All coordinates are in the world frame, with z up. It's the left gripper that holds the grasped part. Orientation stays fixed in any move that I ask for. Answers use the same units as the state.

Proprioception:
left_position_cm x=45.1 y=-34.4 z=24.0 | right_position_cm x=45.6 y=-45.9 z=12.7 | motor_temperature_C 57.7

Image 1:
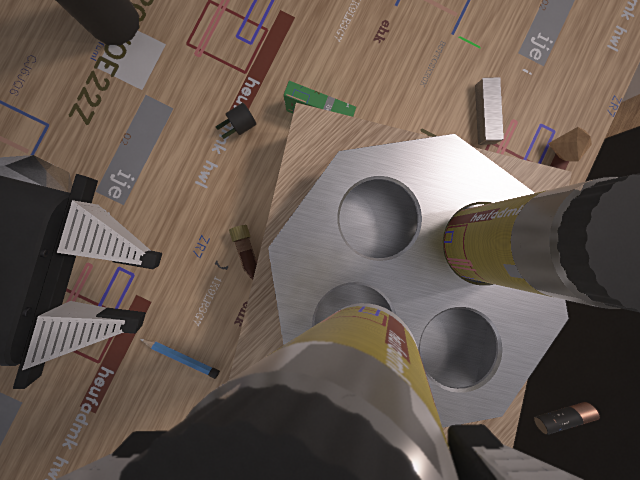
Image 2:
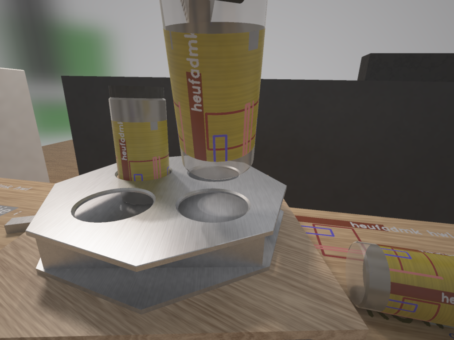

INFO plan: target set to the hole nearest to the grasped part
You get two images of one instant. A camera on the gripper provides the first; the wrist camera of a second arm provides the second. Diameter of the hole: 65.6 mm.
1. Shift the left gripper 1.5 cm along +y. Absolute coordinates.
x=45.1 y=-32.9 z=24.0
